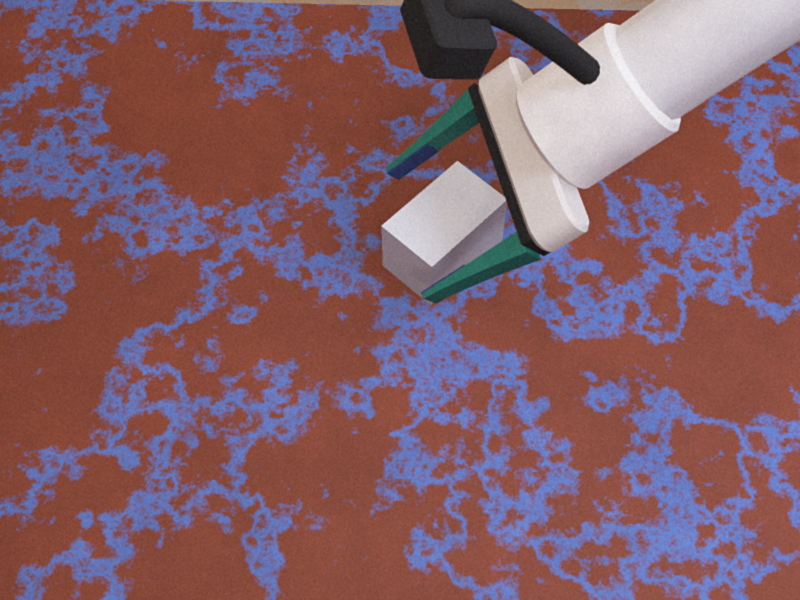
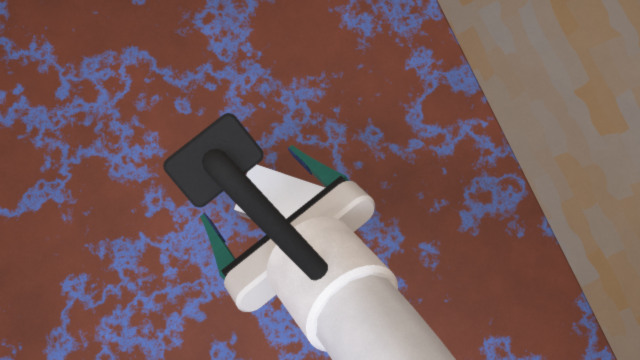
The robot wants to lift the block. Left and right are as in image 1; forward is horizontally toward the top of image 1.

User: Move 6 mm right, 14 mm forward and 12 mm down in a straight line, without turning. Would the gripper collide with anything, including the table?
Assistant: No.
